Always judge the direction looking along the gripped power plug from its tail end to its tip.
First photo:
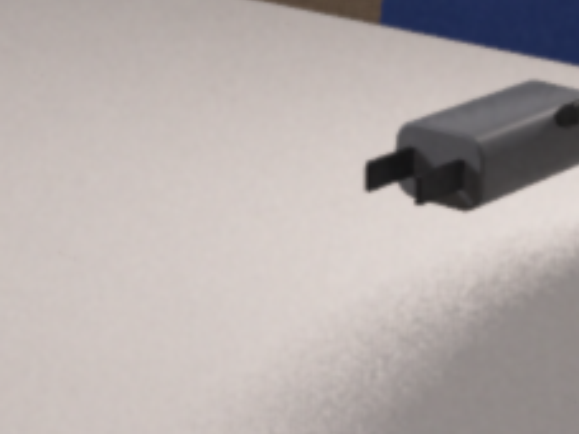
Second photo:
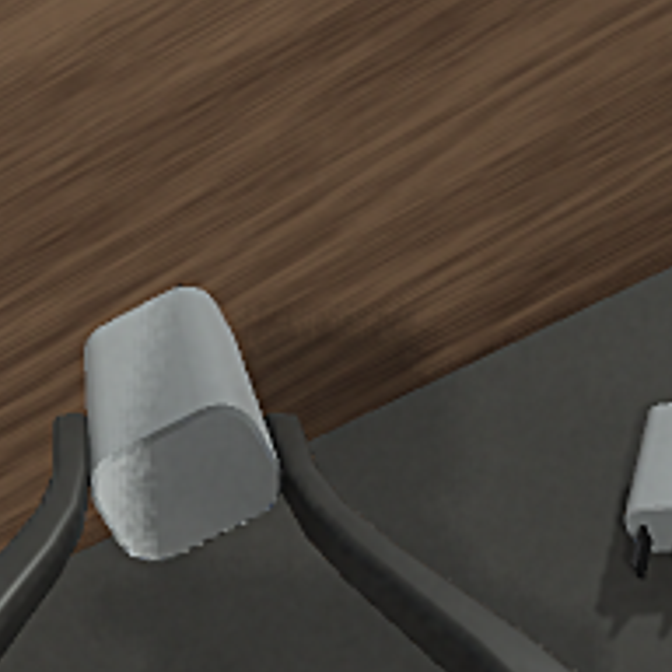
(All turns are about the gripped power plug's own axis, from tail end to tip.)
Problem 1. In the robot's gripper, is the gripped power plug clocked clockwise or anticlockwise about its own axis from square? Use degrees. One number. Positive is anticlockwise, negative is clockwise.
29
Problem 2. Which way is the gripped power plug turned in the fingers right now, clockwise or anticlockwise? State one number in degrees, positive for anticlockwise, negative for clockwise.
29
